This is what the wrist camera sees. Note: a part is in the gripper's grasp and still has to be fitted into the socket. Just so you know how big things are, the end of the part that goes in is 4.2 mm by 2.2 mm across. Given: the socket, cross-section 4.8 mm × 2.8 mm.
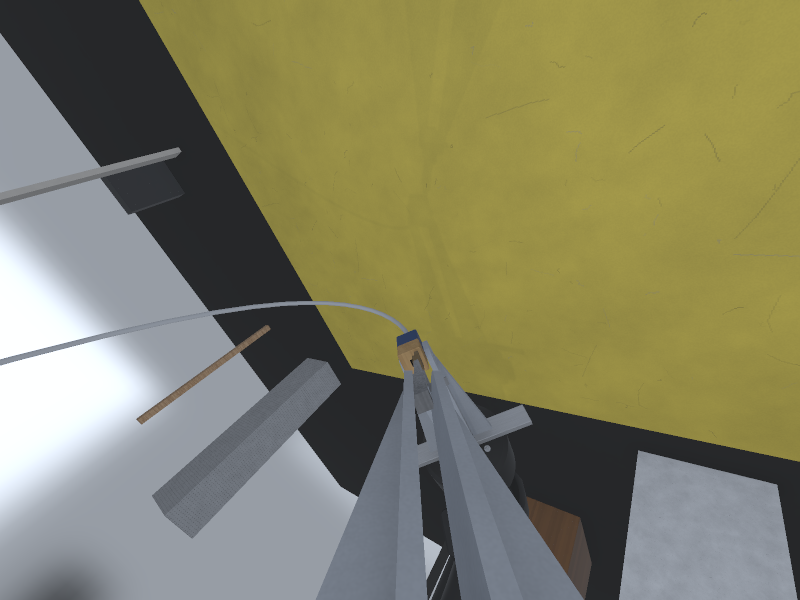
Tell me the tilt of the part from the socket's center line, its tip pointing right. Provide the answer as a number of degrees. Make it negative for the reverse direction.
1

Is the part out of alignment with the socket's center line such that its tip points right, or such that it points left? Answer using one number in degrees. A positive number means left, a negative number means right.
-1

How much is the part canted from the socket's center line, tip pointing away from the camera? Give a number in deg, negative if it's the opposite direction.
12

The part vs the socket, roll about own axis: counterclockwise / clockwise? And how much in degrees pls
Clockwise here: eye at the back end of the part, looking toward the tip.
Hard to tell from this view: probably between 27 degrees clockwise and 9 degrees counterclockwise. A closer look or another angle would help.

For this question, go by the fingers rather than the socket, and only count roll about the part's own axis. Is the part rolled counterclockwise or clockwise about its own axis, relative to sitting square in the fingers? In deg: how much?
Can't tell exactly from this view: probably between 3 degrees clockwise and 33 degrees counterclockwise. A closer look or another angle would help.

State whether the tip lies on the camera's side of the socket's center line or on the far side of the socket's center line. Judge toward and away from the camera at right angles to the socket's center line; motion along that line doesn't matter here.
camera's side

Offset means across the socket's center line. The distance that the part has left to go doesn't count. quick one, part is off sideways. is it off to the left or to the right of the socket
to the right

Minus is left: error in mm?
2.6 mm

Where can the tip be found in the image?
(417, 354)

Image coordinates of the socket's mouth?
(413, 362)

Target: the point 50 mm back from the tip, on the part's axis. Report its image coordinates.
(421, 392)

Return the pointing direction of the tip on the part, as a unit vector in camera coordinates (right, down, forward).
[-0.02, -0.14, 0.99]

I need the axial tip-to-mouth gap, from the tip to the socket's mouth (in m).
0.0018 m

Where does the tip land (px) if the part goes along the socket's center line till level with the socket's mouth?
(416, 352)

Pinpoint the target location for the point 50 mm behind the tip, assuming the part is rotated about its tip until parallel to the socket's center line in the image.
(428, 414)
